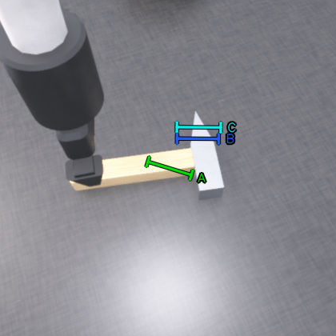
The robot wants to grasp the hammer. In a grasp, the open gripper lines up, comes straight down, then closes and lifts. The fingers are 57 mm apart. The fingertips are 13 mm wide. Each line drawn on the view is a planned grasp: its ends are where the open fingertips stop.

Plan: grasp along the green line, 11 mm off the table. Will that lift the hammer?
No.
